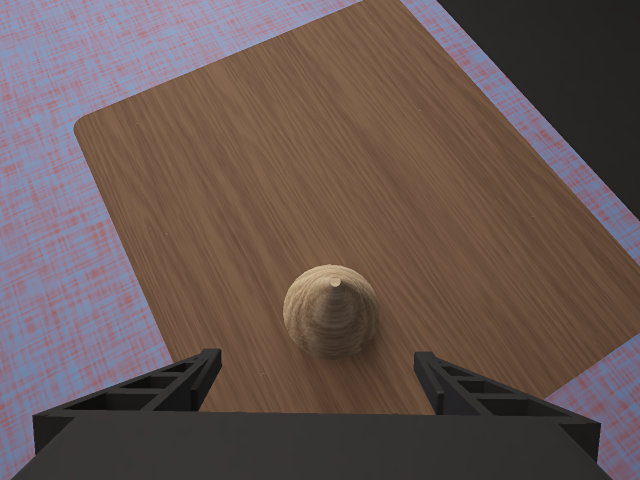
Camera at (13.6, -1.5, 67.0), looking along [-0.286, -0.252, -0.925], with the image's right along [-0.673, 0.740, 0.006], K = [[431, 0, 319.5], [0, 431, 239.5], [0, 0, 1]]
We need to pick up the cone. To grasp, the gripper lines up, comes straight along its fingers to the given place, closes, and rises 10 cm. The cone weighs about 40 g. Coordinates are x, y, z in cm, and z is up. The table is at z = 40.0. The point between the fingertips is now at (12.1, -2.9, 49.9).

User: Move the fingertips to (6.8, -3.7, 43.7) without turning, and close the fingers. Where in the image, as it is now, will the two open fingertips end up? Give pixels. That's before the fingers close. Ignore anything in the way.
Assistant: (304, 290) and (436, 292)

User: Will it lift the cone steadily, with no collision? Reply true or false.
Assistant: true
